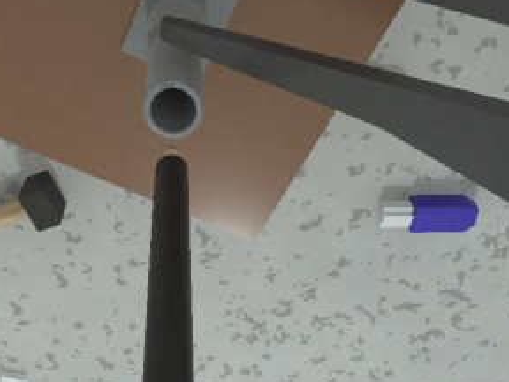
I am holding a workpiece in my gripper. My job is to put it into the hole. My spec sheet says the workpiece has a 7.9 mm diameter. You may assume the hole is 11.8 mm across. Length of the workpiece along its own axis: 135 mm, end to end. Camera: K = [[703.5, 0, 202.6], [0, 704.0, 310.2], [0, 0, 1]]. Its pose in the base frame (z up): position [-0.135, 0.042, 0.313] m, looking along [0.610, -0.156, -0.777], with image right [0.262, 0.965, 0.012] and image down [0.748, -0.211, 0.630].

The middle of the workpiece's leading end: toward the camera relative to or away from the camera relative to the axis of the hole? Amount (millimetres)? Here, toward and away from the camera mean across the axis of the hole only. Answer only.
away, 6 mm
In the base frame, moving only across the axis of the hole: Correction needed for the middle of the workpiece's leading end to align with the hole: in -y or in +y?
+y
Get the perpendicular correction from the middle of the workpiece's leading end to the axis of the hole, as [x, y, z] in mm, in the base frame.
[-5.9, 1.9, 0.0]
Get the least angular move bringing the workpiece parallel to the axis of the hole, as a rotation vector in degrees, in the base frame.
[2, 2, 0]
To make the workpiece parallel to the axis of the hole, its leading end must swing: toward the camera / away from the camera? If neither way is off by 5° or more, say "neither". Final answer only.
neither
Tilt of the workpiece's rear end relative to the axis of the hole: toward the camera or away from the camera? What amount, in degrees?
toward, 2°
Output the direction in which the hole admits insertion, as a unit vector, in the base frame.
[0.00, 0.00, -1.00]
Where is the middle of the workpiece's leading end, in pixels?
x=172, y=146
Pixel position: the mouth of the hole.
x=173, y=111
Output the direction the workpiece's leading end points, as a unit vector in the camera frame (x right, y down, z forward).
[-0.03, -0.60, 0.80]
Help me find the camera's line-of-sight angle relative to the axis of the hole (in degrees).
23°
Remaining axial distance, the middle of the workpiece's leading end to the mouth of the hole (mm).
7 mm
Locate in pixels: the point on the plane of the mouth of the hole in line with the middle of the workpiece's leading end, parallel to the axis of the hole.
x=172, y=134
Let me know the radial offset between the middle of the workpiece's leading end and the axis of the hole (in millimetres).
6 mm
